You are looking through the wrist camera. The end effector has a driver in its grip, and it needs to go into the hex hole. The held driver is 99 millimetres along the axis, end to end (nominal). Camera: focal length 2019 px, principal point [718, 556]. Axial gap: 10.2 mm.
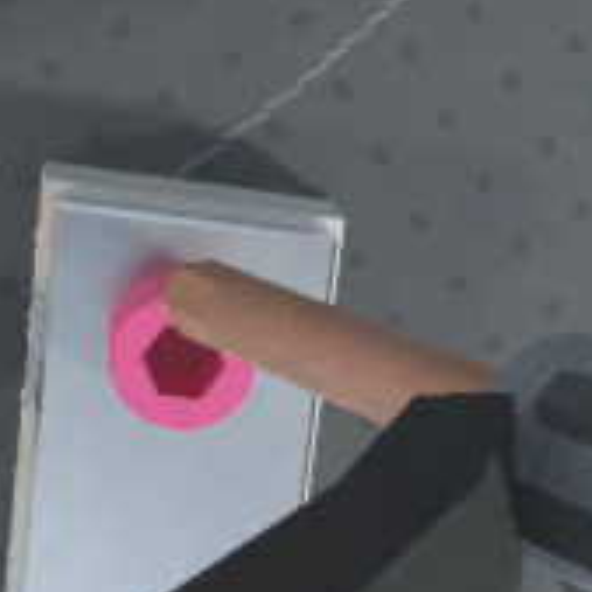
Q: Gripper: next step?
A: Swing the driver's tail end 24° to the left, pivoting on its tip. Turn it 12° clockwise, as seen from its tail end. Move the driver 1 mm to the left and 9 mm toward the bottom of the picture. Then guide it straight in.
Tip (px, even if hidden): [195, 295]
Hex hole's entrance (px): [183, 362]
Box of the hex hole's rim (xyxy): [141, 324, 224, 399]
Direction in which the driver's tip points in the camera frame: [-0.65, -0.29, 0.70]
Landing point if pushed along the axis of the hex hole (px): [189, 274]
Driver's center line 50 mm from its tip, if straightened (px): [234, 436]
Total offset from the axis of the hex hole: 9 mm
